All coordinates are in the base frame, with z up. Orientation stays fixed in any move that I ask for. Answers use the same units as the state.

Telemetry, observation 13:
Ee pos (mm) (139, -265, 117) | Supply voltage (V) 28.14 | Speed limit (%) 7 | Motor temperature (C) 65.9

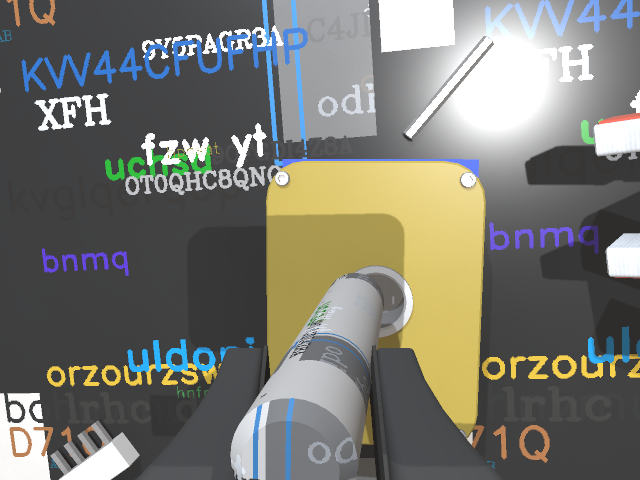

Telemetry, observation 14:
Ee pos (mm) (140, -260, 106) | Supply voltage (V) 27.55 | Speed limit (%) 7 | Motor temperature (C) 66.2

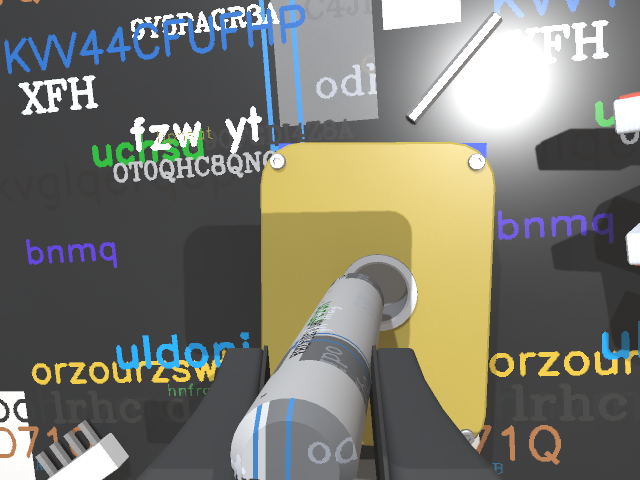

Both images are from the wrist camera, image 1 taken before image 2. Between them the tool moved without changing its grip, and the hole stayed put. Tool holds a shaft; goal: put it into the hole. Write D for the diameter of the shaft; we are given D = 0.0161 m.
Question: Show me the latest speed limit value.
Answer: 7%

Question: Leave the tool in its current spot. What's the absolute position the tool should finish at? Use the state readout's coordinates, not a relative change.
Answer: (140, -260, 106)
